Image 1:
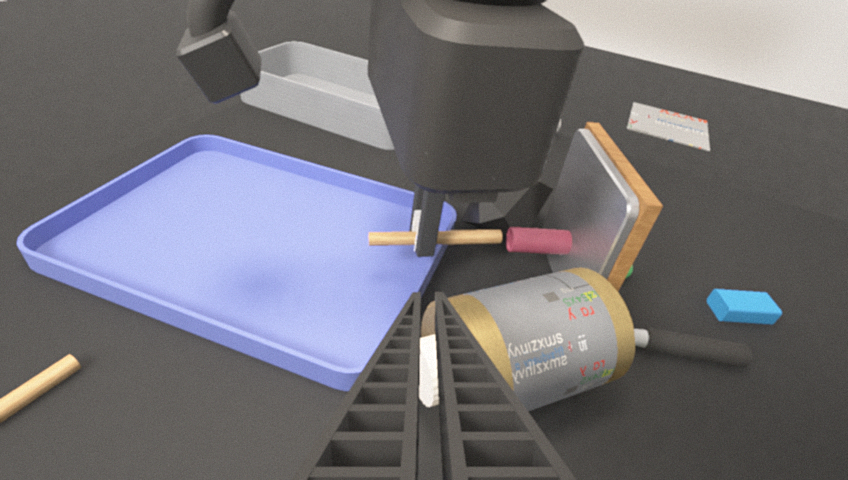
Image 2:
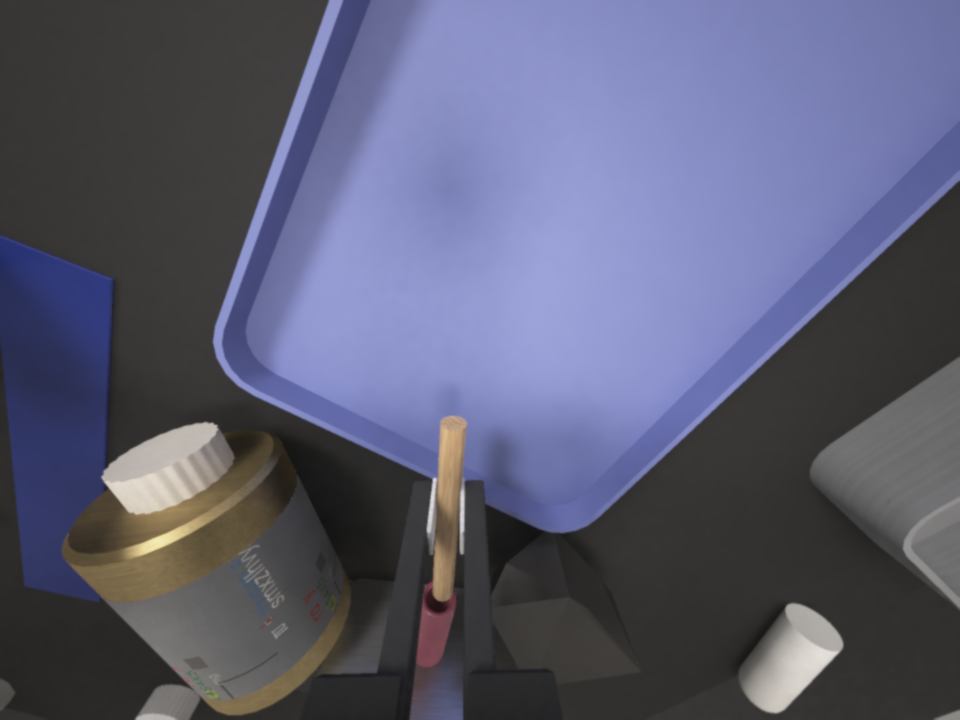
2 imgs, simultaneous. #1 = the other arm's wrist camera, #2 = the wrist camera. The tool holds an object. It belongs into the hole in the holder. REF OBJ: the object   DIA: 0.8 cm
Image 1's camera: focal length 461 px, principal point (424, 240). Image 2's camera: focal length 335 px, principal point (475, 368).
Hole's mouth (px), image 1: (509, 239)
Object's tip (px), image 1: (499, 236)
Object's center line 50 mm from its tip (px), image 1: (417, 238)
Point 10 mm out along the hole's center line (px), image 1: (493, 238)
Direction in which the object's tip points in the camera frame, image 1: [0.98, -0.02, 0.18]
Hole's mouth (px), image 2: (439, 597)
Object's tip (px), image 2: (442, 590)
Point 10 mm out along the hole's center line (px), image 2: (442, 581)
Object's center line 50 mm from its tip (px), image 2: (449, 494)
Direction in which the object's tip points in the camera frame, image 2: [-0.08, 0.91, 0.40]
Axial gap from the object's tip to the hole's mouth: 6.4 mm
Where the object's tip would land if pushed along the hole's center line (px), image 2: (440, 600)
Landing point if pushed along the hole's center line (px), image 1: (510, 237)
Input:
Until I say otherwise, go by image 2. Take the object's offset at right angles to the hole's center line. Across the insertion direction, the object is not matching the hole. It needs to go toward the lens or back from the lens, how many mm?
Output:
Back from the lens, 1.1 mm.
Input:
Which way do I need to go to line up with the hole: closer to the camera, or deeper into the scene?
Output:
Deeper into the scene.
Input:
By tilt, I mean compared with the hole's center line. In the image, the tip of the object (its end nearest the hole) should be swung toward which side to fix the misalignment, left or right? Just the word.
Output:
left
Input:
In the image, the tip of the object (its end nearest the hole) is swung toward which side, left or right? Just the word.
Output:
right
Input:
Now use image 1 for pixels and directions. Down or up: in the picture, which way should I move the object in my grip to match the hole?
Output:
down
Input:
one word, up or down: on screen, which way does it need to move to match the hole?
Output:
down
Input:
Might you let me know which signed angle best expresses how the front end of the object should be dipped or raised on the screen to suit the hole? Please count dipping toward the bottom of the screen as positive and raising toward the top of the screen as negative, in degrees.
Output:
+4°
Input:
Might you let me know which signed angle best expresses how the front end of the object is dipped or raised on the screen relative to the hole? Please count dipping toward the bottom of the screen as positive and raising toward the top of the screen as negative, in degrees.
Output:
-4°
